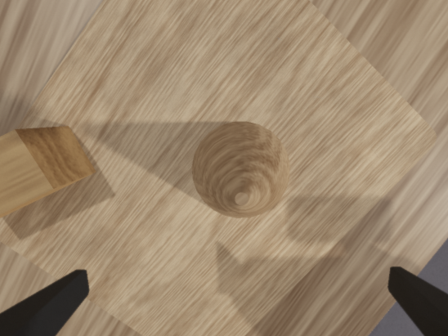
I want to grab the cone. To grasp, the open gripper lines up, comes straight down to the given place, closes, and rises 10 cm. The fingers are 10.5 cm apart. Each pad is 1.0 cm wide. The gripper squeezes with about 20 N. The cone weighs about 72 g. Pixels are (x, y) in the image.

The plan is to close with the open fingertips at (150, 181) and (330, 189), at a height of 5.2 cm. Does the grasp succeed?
Yes.
